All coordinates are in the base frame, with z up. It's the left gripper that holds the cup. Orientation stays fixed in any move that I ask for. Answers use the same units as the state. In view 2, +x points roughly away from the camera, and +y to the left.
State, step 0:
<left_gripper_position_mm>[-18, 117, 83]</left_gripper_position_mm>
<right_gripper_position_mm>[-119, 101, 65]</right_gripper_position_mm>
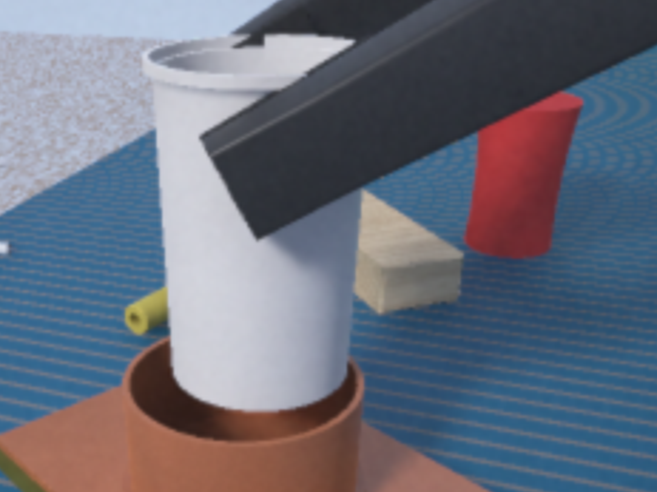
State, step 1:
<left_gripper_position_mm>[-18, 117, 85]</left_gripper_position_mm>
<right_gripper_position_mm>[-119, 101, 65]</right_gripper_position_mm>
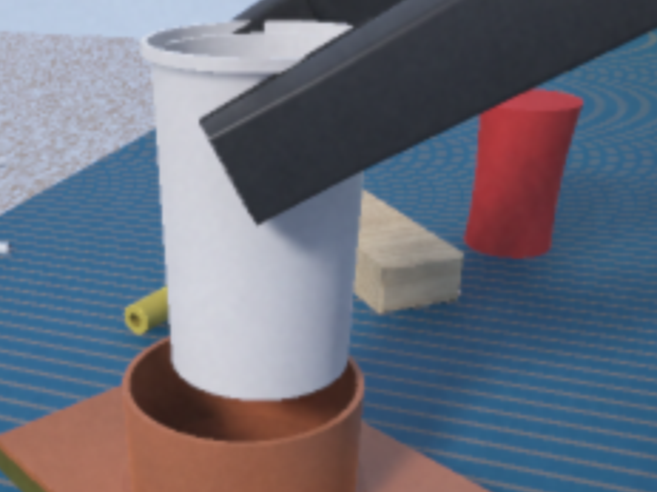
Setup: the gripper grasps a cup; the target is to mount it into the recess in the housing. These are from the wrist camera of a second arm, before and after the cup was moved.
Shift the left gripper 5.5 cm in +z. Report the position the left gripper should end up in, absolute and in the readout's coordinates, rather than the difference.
[-18, 117, 140]
